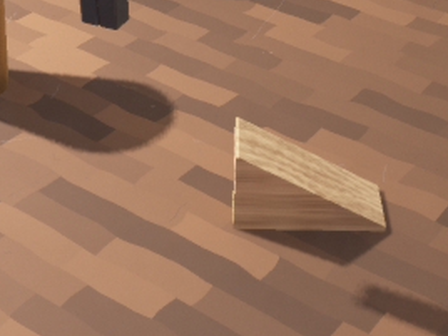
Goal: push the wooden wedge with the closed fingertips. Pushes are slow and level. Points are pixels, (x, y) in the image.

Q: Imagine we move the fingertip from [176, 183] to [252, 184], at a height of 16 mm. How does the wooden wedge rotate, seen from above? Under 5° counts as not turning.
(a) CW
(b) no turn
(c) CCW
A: b
